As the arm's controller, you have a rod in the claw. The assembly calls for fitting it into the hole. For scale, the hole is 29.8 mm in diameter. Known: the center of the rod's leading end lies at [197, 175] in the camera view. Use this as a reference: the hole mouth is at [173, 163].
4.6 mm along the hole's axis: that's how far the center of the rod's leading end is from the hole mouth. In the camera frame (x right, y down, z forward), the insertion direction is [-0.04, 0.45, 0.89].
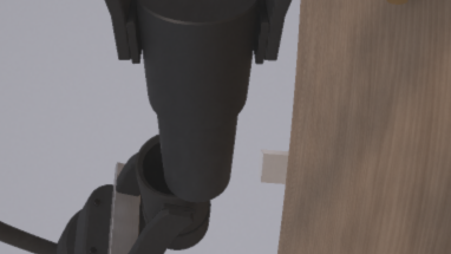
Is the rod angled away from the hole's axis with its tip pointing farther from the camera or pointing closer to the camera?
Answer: Closer

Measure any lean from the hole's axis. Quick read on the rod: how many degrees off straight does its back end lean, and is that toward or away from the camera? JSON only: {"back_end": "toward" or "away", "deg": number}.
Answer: {"back_end": "away", "deg": 5}

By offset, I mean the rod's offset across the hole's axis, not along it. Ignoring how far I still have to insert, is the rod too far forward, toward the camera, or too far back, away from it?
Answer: It's too far forward.

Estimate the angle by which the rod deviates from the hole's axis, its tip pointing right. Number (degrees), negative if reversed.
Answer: +1

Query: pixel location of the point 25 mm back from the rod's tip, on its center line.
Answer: [197, 142]

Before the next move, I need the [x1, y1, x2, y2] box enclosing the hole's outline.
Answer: [141, 136, 205, 192]

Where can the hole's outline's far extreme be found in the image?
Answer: [173, 136]

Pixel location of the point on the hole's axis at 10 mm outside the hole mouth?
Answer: [172, 153]

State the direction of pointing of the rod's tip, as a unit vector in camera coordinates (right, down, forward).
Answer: [-0.02, 0.52, 0.85]

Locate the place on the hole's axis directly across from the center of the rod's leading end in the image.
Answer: [173, 158]

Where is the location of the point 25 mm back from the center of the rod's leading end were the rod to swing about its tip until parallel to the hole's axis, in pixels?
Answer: [198, 146]

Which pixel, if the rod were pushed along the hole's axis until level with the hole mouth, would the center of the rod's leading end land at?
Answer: [197, 179]
